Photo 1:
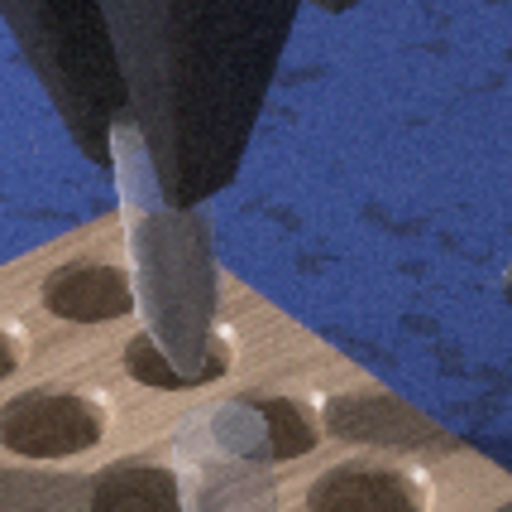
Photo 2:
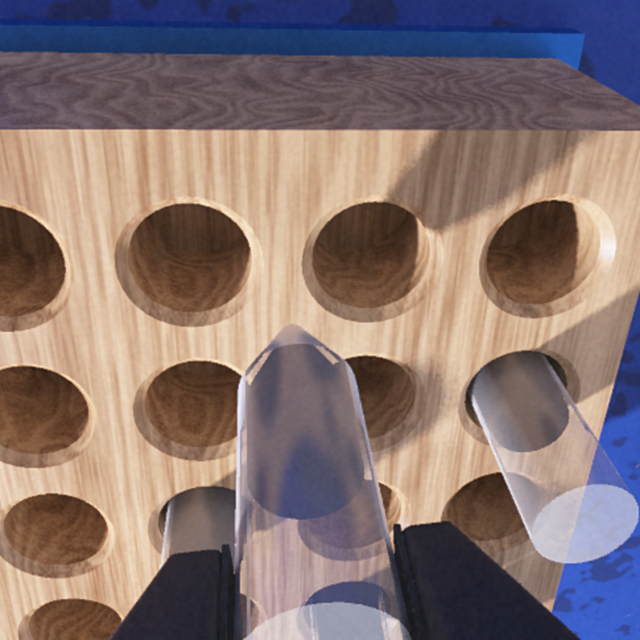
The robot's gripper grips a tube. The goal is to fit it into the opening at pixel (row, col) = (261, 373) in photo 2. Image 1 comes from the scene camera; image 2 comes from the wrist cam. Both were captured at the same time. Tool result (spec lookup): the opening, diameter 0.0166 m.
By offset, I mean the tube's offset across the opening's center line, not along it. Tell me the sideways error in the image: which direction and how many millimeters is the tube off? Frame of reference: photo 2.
Left, 13 mm
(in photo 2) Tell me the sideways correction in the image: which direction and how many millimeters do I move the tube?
Right, 13 mm
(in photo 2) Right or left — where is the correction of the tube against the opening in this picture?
Right
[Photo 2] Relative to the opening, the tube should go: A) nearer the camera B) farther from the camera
A
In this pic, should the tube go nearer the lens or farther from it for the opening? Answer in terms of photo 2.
Nearer
